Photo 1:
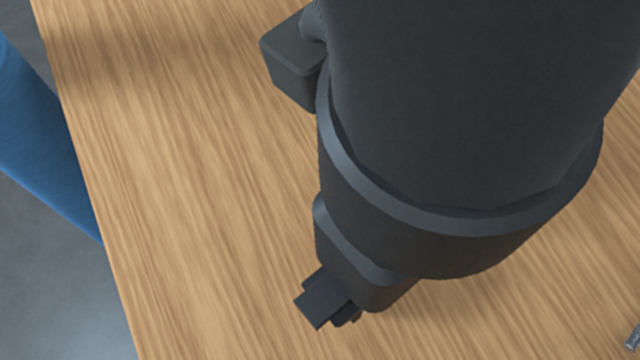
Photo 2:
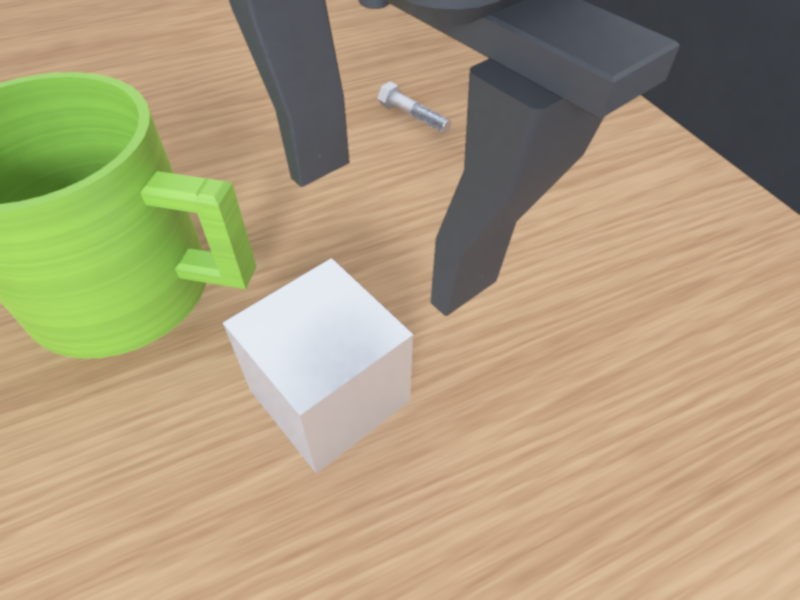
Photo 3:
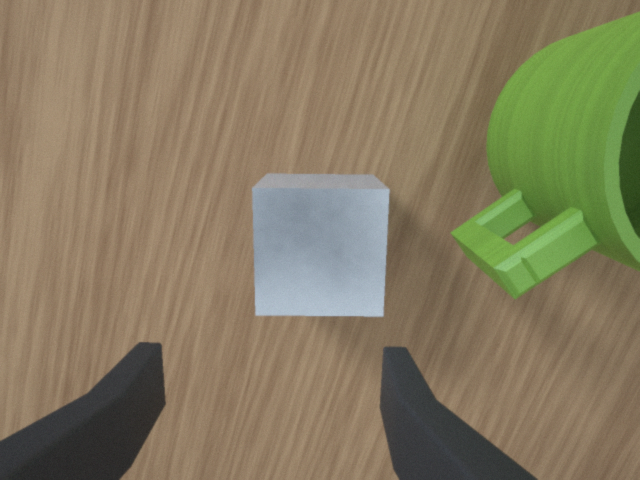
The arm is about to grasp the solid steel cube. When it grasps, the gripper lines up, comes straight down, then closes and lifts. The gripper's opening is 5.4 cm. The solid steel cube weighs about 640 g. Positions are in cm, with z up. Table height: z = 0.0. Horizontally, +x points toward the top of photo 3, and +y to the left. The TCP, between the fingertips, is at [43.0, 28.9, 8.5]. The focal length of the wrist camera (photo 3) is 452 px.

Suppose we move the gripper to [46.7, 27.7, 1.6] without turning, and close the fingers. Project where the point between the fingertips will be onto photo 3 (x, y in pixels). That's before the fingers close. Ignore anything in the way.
[318, 190]

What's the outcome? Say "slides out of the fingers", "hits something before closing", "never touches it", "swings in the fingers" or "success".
success
